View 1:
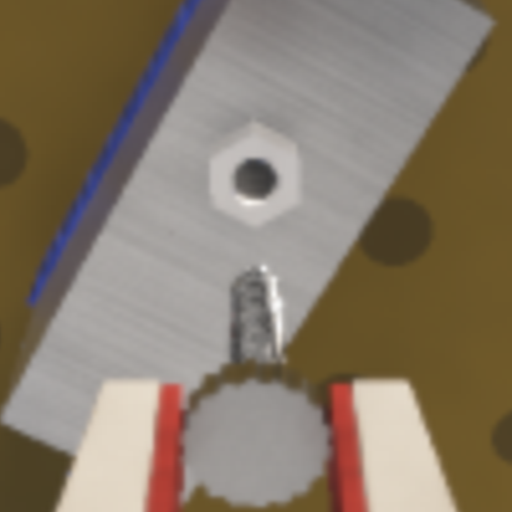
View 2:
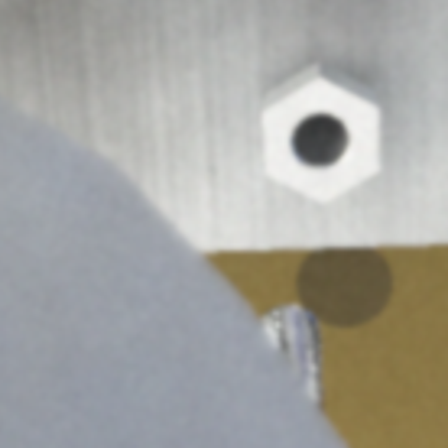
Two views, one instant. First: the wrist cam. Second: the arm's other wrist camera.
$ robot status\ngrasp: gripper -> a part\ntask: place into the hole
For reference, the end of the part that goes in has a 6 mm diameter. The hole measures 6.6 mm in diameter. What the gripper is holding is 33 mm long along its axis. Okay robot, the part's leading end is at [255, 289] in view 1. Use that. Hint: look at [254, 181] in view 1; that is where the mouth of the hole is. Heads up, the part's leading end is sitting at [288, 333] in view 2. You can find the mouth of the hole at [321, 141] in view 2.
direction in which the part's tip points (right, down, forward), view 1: [0.00, -0.46, 0.89]
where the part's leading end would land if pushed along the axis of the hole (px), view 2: [290, 159]
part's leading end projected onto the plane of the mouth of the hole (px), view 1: [254, 155]
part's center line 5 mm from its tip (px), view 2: [287, 358]
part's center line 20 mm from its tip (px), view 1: [255, 375]
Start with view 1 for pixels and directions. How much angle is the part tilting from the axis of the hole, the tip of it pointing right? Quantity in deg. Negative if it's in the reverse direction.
0.3
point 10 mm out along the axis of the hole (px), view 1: [254, 207]
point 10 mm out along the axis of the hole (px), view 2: [322, 173]
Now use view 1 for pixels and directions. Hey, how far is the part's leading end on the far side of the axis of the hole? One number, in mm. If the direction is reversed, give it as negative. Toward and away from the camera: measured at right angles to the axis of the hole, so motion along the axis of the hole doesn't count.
-4
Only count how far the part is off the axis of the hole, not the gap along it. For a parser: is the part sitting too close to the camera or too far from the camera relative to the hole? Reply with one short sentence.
It is too close to the camera.
